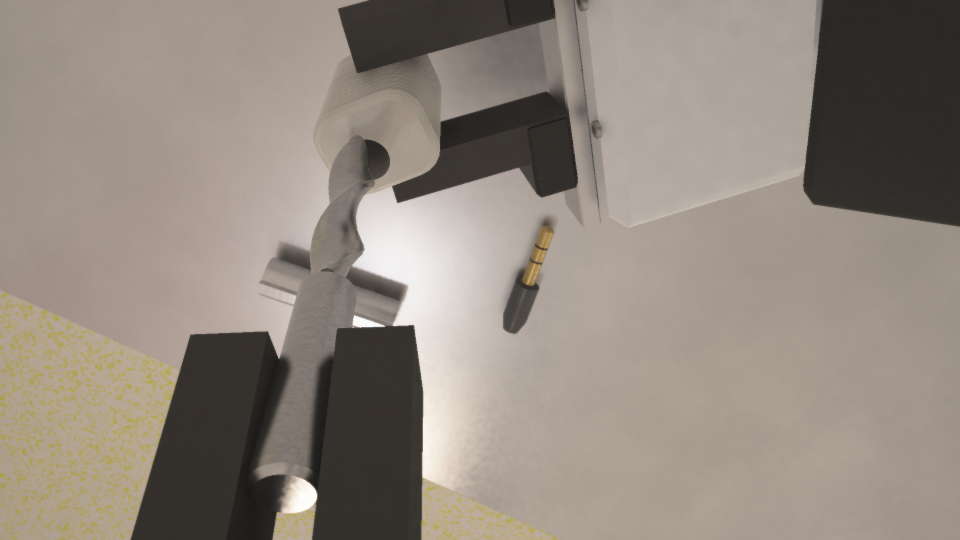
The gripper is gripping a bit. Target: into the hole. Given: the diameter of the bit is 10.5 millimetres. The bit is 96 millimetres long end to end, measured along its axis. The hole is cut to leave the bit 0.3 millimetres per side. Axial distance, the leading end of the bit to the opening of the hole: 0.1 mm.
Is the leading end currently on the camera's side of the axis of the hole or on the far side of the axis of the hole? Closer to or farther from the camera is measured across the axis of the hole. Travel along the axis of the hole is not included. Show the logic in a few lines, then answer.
Leading end at [357, 154], hole at [367, 160]
Gap along the axis ≈ 0.1 mm
Pushed straight in, it lands at [358, 154]
Its miss has a component of 3.7 px towards the camera
Scale that way ≈ 3.65 px/mm
Offset = 3.7 / 3.65 = 1.0 mm
Final answer: camera's side
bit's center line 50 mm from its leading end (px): [330, 281]
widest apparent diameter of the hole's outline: 47 px
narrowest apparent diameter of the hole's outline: 40 px
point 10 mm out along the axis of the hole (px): [363, 180]
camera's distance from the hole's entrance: 17.5 cm
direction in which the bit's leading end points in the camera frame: [-0.04, -0.60, 0.80]
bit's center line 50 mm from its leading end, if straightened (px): [330, 281]
